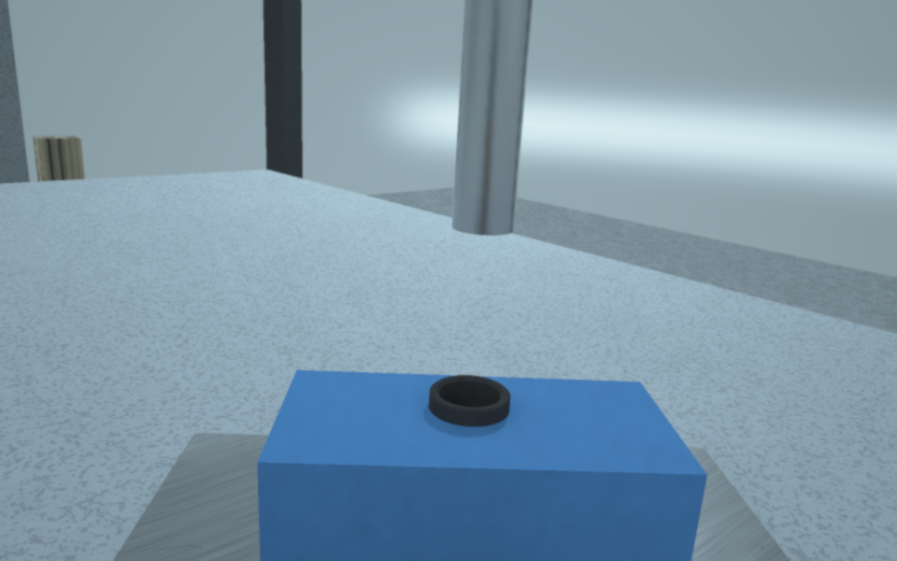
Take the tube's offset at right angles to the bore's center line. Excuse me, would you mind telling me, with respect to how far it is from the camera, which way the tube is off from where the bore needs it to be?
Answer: Too far from the camera
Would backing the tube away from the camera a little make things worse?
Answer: Yes
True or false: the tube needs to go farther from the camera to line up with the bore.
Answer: False
